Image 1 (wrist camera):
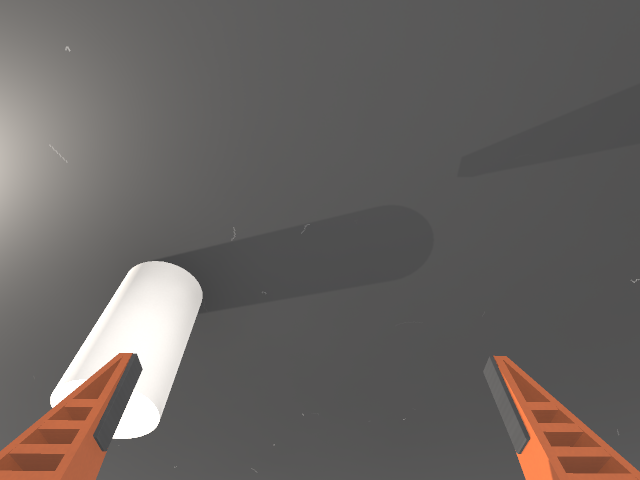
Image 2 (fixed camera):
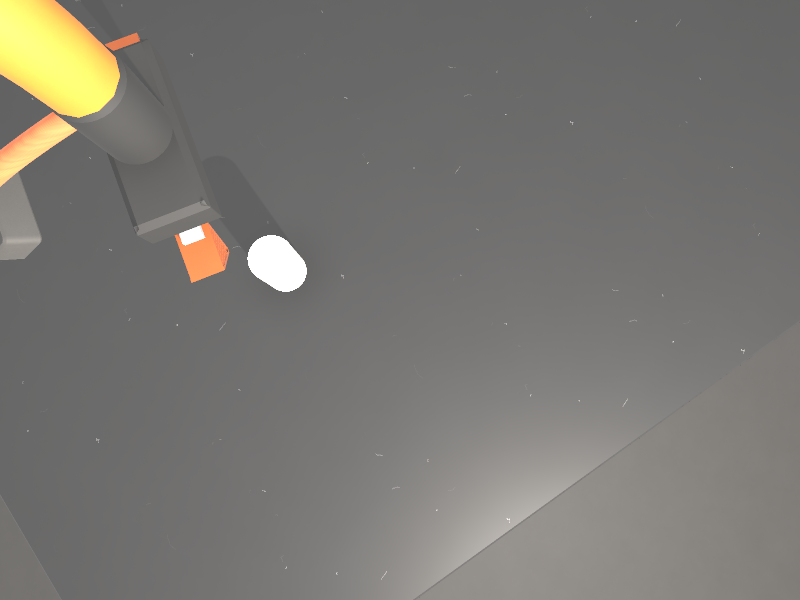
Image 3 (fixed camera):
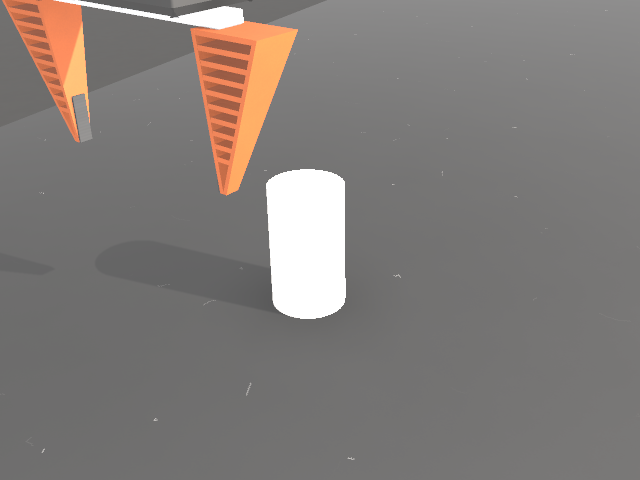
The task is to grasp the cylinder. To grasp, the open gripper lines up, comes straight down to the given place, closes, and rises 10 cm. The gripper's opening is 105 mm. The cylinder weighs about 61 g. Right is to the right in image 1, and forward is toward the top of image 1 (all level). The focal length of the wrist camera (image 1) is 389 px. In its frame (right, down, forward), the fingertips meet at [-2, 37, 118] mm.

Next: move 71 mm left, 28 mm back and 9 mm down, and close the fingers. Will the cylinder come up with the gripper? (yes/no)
yes

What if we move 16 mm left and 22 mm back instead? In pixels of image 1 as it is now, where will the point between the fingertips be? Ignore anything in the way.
[266, 404]

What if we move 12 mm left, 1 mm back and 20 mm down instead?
[279, 316]

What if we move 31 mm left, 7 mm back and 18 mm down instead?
[227, 332]

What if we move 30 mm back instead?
[314, 417]
